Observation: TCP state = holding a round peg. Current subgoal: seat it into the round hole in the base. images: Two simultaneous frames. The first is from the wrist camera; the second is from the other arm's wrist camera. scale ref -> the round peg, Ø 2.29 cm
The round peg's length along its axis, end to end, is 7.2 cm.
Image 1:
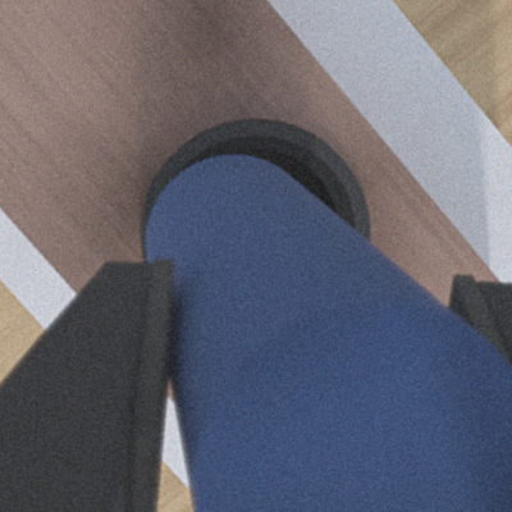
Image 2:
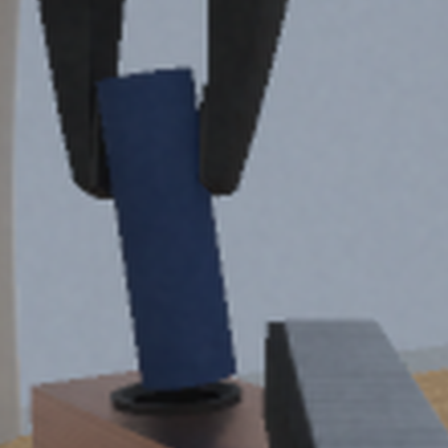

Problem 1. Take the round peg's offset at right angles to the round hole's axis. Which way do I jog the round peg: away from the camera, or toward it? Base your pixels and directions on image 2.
away
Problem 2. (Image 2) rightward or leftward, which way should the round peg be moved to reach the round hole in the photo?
leftward
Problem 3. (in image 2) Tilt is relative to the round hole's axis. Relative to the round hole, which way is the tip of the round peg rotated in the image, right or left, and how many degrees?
Right, 6 degrees
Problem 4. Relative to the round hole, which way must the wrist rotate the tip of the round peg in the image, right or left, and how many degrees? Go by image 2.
Left, 6 degrees
